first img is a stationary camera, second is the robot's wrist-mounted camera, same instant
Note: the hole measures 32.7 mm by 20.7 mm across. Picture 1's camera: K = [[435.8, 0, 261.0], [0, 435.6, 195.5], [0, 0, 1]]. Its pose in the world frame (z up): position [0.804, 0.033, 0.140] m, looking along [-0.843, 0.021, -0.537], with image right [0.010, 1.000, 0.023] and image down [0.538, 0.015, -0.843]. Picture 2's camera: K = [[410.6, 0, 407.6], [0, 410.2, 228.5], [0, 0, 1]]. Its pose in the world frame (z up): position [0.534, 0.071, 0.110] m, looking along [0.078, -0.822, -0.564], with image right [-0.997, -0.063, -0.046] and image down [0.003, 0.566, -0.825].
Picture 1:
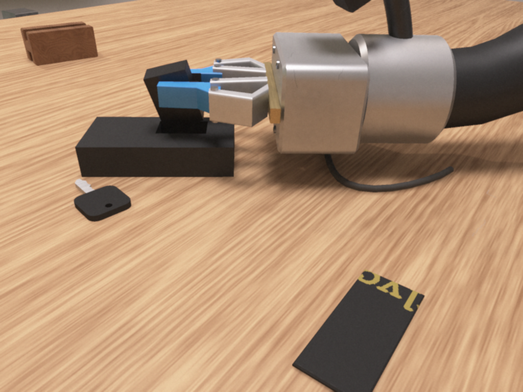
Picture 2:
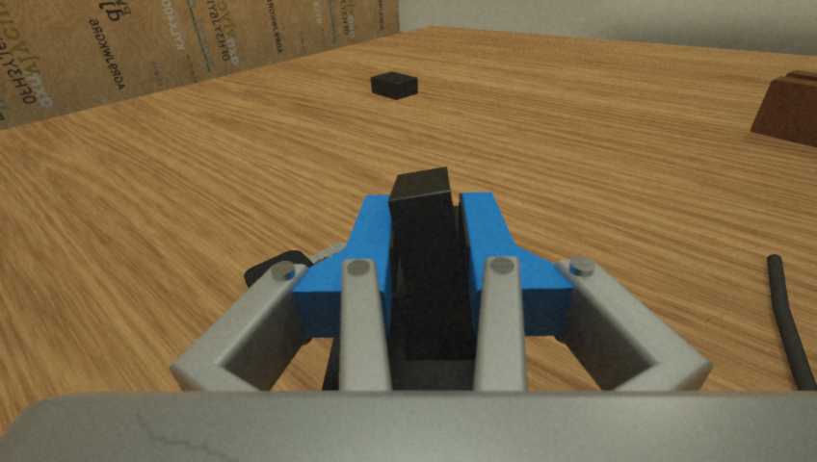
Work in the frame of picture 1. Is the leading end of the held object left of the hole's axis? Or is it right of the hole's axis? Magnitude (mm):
right, 2 mm
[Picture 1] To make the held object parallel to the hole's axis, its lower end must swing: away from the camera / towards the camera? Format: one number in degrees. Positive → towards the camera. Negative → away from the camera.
+7
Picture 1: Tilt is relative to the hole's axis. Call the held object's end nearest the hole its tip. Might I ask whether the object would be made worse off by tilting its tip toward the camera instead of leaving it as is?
No
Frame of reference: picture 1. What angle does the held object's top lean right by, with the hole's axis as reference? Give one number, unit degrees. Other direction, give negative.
-15
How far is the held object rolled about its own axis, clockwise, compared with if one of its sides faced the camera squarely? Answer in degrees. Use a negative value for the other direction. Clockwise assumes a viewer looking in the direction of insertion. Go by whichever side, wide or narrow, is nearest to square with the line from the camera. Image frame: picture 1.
+15
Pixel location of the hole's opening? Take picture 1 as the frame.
(182, 127)
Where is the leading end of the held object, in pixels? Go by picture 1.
(184, 119)
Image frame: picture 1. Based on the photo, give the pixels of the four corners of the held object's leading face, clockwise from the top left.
(167, 117), (204, 109), (203, 120), (164, 129)
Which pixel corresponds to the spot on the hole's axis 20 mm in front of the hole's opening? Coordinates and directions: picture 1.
(180, 98)
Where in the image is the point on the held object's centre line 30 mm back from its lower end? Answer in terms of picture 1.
(168, 78)
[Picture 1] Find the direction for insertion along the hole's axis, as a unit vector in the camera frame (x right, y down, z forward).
[-0.02, 0.84, 0.54]
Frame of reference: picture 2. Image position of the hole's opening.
(442, 314)
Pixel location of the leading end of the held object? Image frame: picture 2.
(442, 305)
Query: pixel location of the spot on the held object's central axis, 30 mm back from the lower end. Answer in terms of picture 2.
(424, 204)
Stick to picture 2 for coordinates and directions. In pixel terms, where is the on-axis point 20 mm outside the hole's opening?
(442, 260)
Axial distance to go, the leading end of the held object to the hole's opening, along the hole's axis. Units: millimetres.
6 mm
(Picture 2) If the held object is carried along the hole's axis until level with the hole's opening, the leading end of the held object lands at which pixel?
(442, 319)
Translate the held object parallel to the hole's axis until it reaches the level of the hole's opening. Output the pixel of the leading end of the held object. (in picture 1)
(185, 127)
